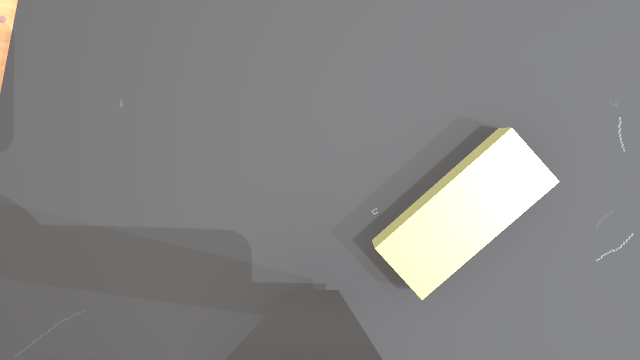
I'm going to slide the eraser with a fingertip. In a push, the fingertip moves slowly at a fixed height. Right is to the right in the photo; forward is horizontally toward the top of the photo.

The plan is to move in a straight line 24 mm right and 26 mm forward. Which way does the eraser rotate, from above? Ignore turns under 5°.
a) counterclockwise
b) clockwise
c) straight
b
